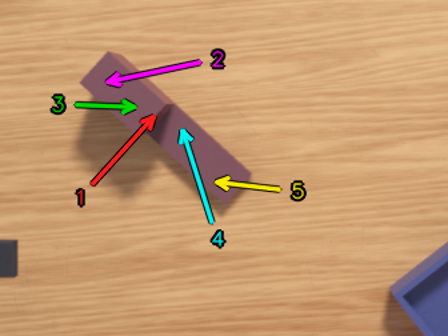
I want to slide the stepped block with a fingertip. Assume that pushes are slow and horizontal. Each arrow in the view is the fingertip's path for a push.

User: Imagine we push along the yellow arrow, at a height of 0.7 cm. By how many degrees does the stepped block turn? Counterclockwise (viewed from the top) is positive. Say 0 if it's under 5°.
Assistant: -9
